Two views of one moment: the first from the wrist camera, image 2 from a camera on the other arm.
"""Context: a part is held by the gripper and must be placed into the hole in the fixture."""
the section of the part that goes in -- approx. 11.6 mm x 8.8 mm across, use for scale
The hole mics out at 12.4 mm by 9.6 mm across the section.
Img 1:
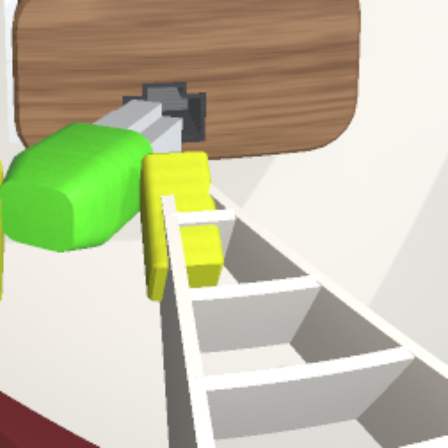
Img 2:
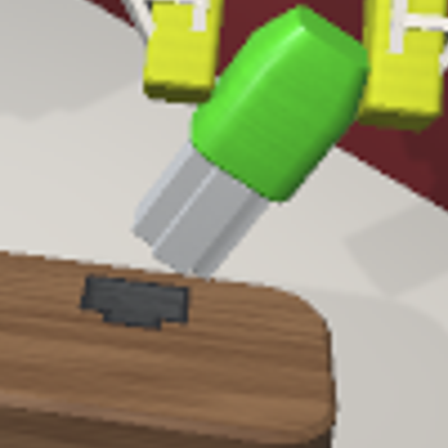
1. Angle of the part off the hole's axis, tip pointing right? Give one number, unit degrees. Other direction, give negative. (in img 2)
-28
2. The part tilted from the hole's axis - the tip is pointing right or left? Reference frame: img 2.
Left
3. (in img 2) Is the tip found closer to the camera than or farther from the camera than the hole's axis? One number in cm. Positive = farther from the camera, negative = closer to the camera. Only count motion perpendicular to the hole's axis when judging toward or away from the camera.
-0.13
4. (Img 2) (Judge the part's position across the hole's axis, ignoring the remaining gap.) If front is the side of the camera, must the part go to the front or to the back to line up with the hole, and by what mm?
To the back, 1.3 mm.
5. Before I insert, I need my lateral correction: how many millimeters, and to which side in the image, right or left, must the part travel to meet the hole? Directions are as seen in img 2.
3.8 mm, left
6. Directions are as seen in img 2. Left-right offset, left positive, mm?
-3.8 mm
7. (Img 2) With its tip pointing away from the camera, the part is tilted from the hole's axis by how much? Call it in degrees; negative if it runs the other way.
2
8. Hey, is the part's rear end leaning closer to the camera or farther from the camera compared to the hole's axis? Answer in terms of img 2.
Closer
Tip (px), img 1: x=147, y=132
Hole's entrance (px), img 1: x=164, y=119
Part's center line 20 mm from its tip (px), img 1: x=91, y=176
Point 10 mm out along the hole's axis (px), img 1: x=172, y=140
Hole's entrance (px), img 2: x=135, y=298
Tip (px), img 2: x=170, y=244
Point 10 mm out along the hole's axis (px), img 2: x=142, y=231
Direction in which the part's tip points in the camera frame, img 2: [-0.53, 0.77, 0.36]
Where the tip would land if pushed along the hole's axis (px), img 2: x=163, y=307
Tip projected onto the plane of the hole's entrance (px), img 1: x=142, y=113
